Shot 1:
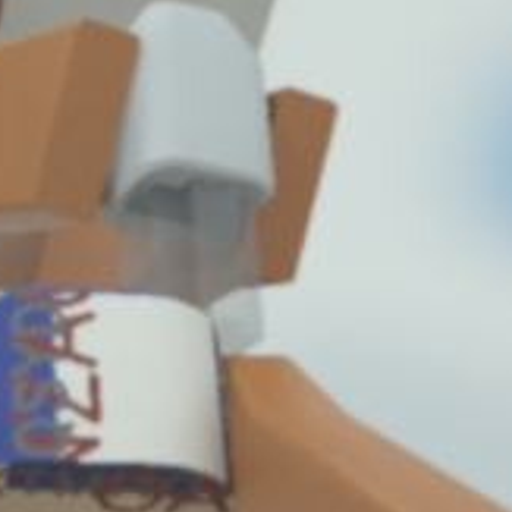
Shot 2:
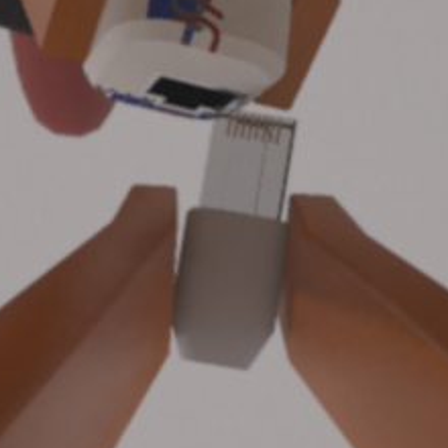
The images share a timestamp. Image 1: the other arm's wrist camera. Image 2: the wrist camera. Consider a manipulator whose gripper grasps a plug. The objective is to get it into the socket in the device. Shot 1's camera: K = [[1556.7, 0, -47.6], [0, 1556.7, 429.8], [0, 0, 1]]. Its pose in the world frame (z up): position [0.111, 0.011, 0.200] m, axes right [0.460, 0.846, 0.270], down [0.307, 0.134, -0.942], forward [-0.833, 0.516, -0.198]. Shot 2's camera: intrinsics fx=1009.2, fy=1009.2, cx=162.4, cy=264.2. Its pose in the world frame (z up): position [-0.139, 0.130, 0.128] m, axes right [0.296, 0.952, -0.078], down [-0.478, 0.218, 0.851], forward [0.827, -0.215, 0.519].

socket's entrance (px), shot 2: [192, 94]
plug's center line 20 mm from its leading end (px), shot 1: [183, 164]
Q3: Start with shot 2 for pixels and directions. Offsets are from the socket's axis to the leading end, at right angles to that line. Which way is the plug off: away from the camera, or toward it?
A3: away
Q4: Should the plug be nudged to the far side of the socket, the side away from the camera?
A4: No
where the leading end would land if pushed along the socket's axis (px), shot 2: [256, 103]
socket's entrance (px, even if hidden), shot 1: [104, 347]
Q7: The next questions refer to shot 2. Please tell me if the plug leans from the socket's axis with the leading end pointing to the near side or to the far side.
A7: near side
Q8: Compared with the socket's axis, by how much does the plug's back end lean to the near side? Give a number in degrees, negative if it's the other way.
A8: -8
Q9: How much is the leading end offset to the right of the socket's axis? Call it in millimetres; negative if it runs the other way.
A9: +9.4
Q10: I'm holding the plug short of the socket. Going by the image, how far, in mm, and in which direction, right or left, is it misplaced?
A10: 9.4 mm, right
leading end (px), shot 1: [194, 343]
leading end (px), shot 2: [254, 117]
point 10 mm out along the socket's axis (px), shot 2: [184, 159]
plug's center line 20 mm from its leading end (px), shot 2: [232, 253]
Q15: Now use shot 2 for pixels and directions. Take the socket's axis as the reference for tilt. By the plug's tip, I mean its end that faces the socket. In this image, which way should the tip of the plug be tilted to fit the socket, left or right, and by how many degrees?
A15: Left, 3 degrees
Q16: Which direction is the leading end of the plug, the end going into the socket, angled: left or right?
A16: right
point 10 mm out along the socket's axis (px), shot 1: [99, 261]
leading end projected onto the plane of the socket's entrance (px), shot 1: [196, 363]
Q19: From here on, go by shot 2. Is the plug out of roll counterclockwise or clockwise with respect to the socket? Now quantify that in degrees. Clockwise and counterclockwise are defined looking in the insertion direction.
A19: 19 deg counterclockwise
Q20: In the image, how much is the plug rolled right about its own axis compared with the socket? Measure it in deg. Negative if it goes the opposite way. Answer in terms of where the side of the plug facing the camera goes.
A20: -19
